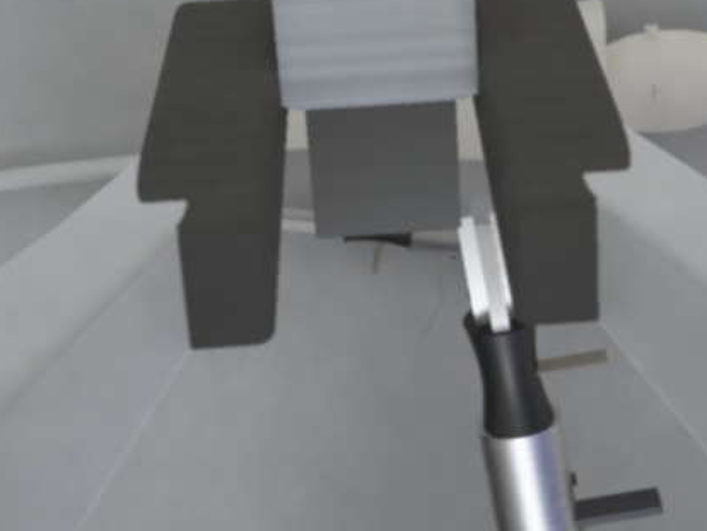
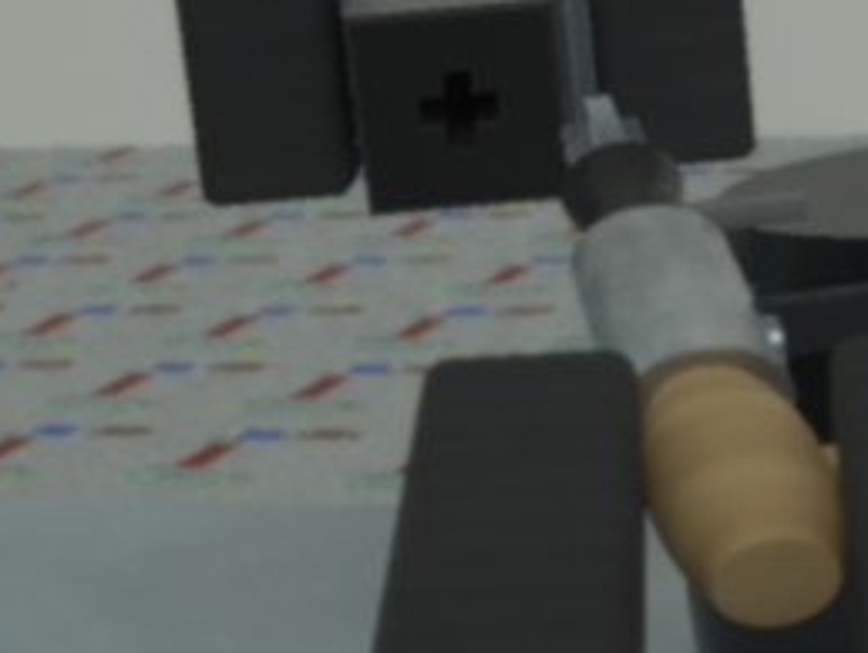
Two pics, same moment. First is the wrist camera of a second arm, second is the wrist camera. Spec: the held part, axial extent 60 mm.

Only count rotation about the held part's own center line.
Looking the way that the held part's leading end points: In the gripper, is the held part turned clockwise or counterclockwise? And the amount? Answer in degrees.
Counterclockwise, 2 degrees
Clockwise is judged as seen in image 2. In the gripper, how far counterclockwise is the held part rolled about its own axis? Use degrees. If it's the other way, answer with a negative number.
2
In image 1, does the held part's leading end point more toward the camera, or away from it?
Toward
